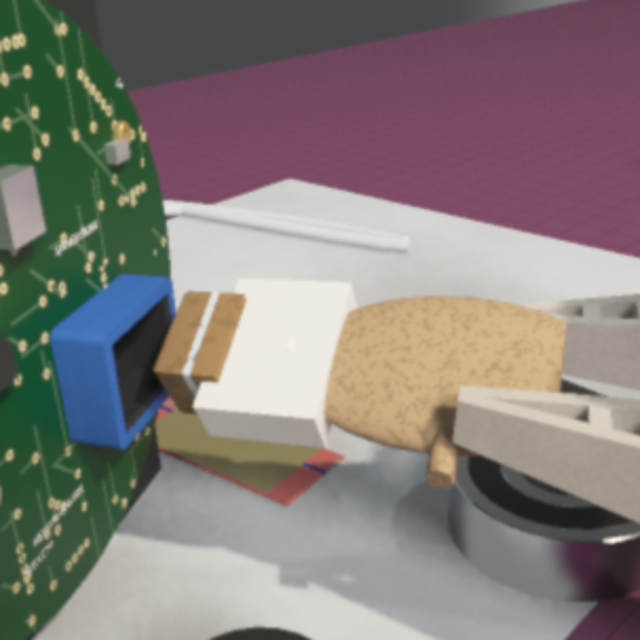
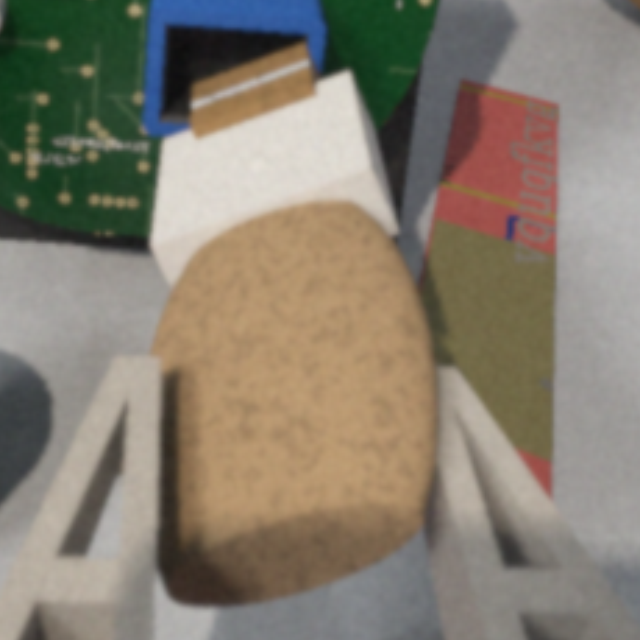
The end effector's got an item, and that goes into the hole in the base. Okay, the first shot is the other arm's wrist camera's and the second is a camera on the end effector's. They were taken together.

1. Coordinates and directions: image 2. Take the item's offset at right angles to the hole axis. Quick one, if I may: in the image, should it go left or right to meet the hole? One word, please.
left

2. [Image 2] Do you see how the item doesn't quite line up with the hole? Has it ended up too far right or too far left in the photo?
It's ended up too far right.

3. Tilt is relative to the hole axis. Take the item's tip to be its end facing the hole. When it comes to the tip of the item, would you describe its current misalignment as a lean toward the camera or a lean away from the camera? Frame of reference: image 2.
Away

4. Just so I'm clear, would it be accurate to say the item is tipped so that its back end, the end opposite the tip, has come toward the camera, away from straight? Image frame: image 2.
Yes

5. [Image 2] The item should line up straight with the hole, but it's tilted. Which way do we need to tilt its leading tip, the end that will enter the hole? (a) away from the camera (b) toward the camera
b

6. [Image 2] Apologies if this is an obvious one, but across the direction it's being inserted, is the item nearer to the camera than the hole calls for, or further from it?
further

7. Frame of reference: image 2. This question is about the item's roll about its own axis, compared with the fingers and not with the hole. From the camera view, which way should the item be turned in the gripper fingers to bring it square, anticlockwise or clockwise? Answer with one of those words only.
clockwise

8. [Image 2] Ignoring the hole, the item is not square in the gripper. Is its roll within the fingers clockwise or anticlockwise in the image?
Anticlockwise

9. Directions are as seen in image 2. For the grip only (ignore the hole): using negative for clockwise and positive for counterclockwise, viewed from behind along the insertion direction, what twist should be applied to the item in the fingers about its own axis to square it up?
-27°

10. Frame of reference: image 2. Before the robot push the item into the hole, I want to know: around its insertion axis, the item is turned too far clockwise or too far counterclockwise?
Too far counterclockwise
